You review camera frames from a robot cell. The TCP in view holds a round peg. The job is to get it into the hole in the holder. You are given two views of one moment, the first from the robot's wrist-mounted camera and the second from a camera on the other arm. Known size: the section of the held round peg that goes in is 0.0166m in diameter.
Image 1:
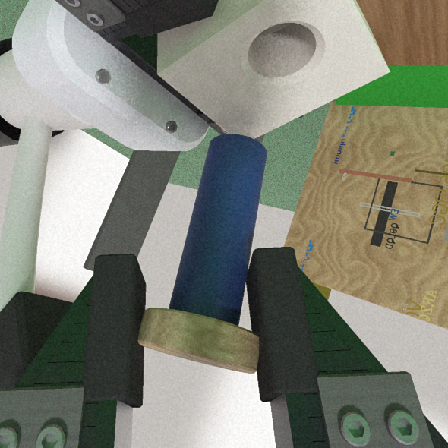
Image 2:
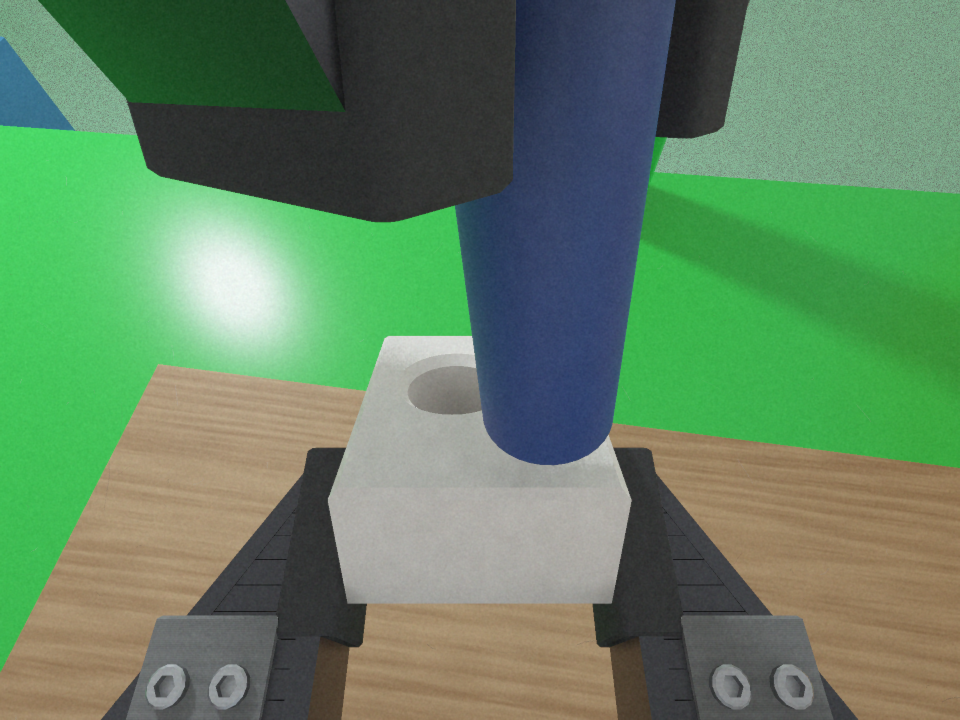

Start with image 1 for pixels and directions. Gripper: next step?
Swing the round peg's back end 16° right, pivoting on its tip. Shift the round peg 15.7 mm right and 21.4 mm towards the camera. Then slide it straight in.
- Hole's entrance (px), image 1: (282,56)
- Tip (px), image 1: (237,150)
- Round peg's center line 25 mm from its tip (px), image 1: (220,232)
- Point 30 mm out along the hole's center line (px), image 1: (307,155)
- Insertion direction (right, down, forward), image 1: [-0.04, -0.83, 0.56]
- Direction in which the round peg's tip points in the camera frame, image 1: [0.23, -0.86, 0.45]
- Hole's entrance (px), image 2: (454,381)
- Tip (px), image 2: (546,410)
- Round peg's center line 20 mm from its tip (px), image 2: (547,284)
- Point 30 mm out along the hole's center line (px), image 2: (450,209)
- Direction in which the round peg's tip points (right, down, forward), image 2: [0.09, 0.71, 0.70]
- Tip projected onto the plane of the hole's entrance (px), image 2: (542,469)
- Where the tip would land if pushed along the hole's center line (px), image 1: (234,124)

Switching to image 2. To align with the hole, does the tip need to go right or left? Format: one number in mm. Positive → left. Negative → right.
13.7

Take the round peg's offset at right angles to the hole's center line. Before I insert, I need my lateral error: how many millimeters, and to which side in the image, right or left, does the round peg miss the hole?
13.7 mm, right
